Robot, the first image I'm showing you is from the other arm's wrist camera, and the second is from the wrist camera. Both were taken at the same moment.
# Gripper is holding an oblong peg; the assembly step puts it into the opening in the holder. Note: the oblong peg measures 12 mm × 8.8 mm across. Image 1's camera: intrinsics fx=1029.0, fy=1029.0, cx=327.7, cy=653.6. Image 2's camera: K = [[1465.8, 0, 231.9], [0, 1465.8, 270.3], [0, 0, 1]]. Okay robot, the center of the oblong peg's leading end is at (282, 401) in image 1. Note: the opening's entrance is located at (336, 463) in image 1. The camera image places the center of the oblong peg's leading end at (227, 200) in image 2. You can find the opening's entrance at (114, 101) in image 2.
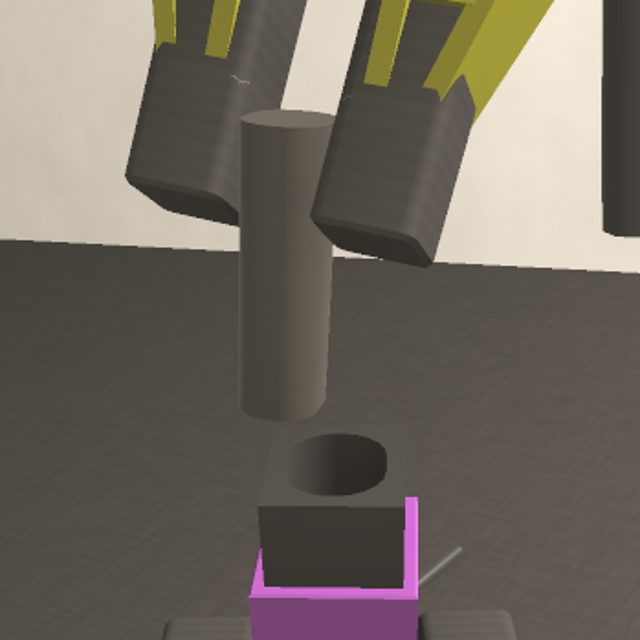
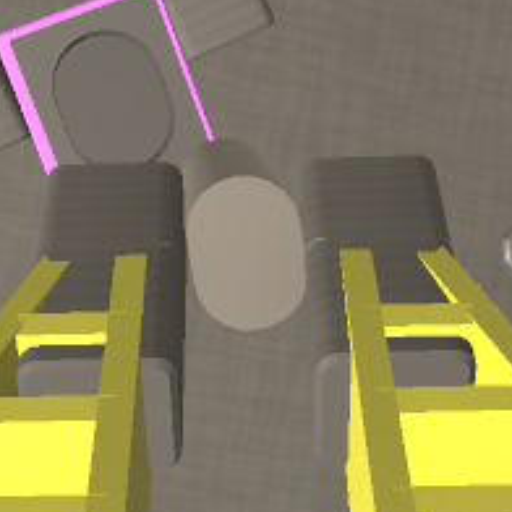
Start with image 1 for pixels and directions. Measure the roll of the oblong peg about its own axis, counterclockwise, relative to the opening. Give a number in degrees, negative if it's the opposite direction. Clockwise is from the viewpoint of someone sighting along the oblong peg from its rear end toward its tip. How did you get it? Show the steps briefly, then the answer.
Across its tip, its midline runs from (245, 395) to (320, 406)
Matched to the opening, that would run from (244, 398) to (321, 404)
So it's rolled about 11° clockwise
Answer: -11
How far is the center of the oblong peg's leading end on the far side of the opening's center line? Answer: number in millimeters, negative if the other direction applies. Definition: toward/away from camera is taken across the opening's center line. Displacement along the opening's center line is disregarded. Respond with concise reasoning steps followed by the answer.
Tip at (282, 401), opening at (336, 463)
Gap along the axis ≈ 1.2 mm
Pushed straight in, it lands at (283, 410)
Its miss has a component of 54.6 px to the far side
Scale that way ≈ 4.17 px/mm
Offset = 54.6 / 4.17 = 13.1 mm
Answer: 13.1
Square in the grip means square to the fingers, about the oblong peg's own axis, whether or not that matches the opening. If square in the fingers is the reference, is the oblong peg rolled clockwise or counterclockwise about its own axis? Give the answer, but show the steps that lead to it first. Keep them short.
Across its tip, its midline runs from (245, 395) to (320, 406)
Square in the fingers, that would run from (247, 394) to (318, 408)
So it's rolled about 8° counterclockwise
Answer: Counterclockwise
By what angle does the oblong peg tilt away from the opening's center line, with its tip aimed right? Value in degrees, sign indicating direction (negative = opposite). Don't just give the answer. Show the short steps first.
Tip at (282, 401)
20 mm back along its center line: (288, 211)
If it were straight, that would be at (271, 214)
The difference has a component of 16.6 px right
At about 9.91 px/mm, that's 16.6 / 9.91 = 1.7 mm
Its rear end leans asin(1.7 / 20) = 5° that way, so its tip points left
Answer: -5
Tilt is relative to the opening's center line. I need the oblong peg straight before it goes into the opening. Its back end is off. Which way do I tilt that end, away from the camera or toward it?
Toward the camera.
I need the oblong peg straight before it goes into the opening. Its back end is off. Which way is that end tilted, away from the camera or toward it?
Away from the camera.
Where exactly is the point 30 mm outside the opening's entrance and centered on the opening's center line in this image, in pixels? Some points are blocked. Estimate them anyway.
(327, 146)
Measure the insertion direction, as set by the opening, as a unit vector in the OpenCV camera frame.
[0.03, 0.79, 0.62]
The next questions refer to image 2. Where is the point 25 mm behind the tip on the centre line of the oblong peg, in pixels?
(244, 245)
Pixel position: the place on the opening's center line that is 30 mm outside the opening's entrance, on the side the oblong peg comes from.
(124, 97)
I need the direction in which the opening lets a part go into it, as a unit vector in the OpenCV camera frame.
[-0.11, -0.10, 0.99]
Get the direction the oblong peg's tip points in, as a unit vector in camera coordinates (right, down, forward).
[-0.06, -0.19, 0.98]
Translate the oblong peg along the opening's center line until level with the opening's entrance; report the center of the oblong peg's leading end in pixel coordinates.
(226, 200)
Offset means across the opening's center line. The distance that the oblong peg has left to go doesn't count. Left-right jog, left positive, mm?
10.7 mm
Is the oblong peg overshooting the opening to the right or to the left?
right
